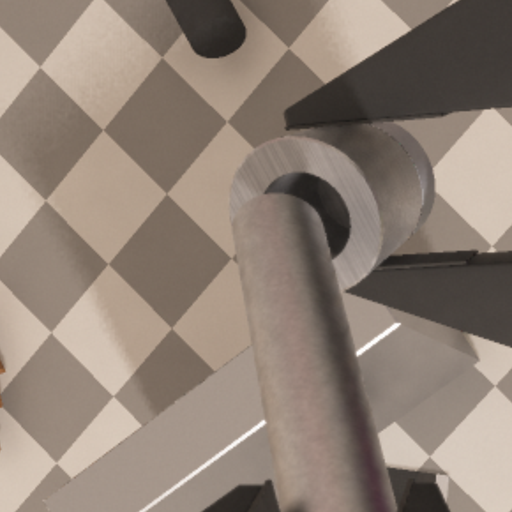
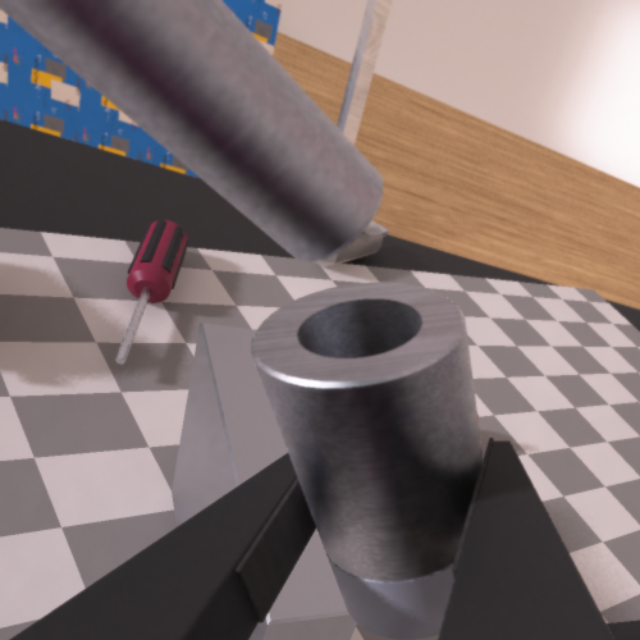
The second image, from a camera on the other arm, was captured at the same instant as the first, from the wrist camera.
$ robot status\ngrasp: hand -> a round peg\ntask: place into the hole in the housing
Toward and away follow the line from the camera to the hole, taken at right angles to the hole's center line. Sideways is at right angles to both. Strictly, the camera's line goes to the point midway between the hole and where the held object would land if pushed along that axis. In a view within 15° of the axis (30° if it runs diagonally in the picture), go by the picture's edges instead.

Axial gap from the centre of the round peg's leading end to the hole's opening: 13 mm
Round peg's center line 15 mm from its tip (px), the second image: (211, 93)
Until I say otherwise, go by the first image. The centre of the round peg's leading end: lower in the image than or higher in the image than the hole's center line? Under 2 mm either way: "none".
none
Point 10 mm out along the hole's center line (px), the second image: (340, 243)
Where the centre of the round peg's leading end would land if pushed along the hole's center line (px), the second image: (367, 327)
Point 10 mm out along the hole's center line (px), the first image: (284, 230)
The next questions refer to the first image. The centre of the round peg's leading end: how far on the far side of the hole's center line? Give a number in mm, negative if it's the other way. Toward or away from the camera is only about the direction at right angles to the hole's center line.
0
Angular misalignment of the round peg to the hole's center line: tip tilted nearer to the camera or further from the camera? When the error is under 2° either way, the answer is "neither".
Further
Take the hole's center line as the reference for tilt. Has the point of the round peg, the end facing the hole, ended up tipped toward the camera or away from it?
Away from it
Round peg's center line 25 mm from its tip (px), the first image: (303, 345)
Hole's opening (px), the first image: (305, 219)
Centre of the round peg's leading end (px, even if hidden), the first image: (278, 228)
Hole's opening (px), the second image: (361, 326)
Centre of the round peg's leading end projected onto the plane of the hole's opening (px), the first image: (305, 214)
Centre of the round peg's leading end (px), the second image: (342, 219)
